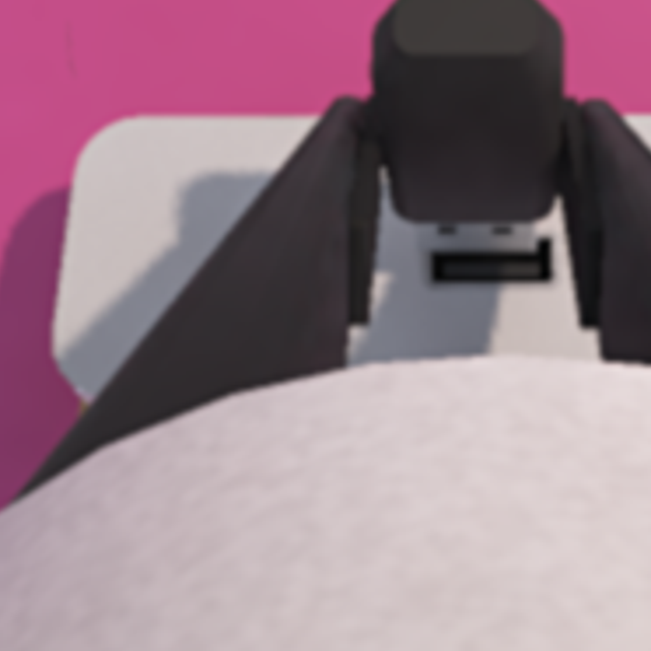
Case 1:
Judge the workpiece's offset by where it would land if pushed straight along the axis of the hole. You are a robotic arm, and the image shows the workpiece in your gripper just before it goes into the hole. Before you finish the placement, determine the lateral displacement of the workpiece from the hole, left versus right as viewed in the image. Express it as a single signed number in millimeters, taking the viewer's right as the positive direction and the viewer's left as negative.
-1 mm
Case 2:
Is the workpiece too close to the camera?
No.
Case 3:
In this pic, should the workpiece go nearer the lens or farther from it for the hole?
Nearer
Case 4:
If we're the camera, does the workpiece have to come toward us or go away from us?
toward us
